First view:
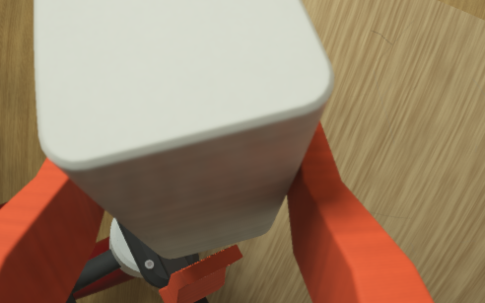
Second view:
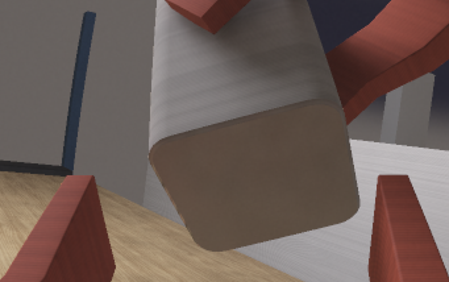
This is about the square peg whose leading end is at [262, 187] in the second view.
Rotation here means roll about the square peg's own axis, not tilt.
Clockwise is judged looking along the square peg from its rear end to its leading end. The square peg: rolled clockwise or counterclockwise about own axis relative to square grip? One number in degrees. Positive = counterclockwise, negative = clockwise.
16
